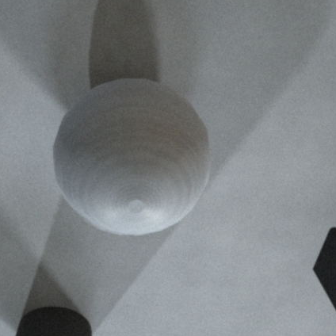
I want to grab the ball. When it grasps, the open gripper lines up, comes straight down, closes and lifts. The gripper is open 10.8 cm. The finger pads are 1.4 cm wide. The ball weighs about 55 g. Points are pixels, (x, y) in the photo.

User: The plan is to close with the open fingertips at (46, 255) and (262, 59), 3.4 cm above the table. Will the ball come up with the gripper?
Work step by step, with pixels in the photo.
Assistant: Way in: clear.
The fingers overlap it by 2.2 cm from their tips.
Width at the pads: 5.3 cm
Once gripped, the pads press on it about 10° from head-on.
Weight: about 55 g
Center of mass: (130, 156), 0.3 cm horizontally from the middle of where it's gripped
The pads can hold that.
Answer: Yes.
